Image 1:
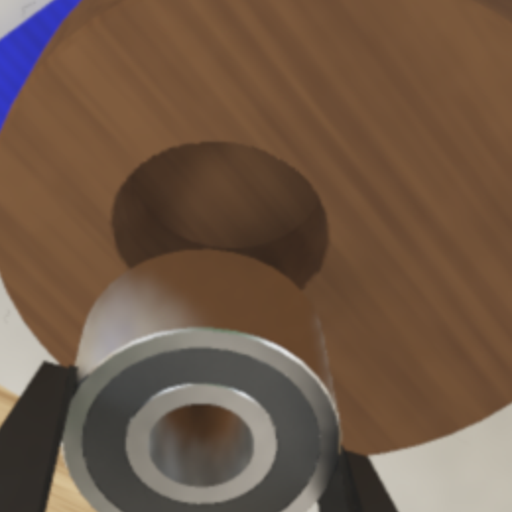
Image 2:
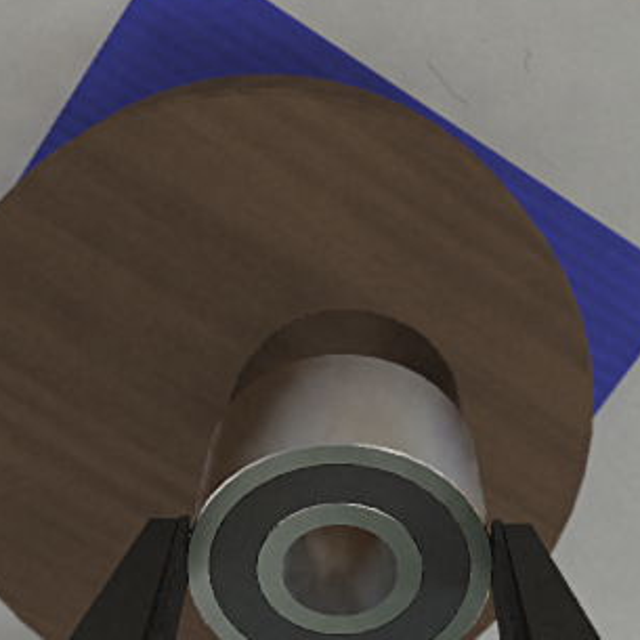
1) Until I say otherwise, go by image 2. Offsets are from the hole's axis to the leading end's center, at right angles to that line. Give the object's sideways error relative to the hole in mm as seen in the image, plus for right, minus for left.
-1.0 mm

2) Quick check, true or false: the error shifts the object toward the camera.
True

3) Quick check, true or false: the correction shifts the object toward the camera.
False

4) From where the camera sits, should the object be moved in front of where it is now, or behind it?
behind

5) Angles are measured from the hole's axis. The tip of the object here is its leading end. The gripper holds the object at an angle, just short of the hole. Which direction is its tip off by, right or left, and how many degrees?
Right, 2 degrees

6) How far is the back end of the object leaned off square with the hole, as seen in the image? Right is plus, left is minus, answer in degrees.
-2°

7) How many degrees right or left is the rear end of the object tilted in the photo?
2° left.

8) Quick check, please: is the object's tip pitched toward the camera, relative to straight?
Yes

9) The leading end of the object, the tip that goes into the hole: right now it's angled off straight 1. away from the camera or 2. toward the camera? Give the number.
2
